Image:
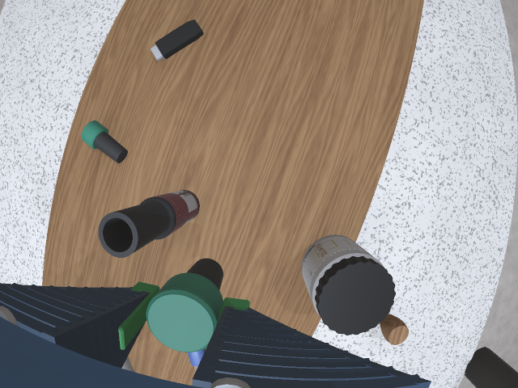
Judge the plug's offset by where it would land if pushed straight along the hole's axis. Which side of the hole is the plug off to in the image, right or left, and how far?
Right, 40.3 mm
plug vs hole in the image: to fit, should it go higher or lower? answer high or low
high
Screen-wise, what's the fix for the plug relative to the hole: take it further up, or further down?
Take it further up on the screen.
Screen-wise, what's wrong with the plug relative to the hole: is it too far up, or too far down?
It's too far down on the screen.
